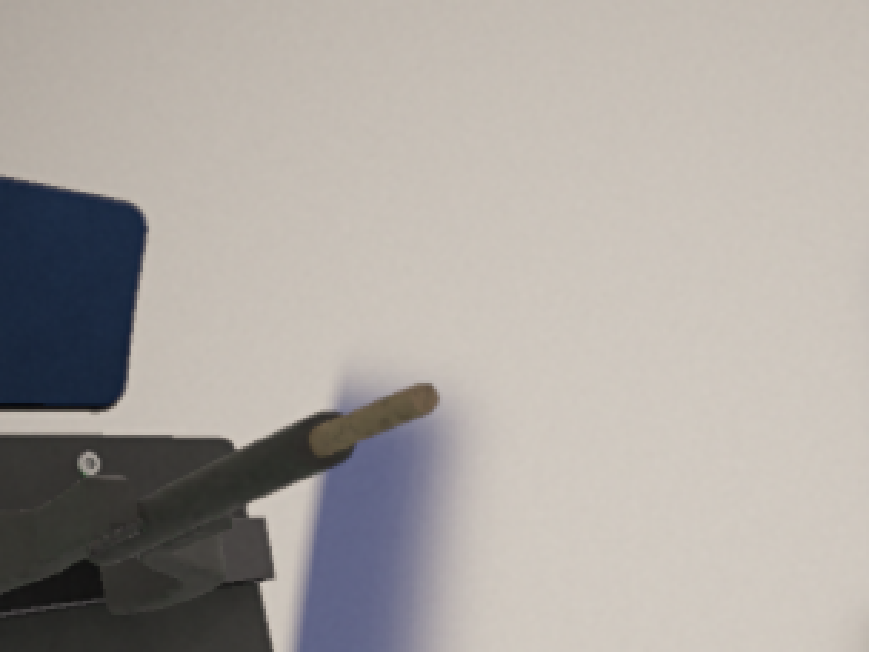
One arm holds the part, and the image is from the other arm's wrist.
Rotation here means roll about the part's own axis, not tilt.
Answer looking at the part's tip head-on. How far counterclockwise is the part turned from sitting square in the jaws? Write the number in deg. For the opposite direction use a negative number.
17

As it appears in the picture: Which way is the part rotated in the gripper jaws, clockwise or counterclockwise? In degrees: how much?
counterclockwise, 17 deg
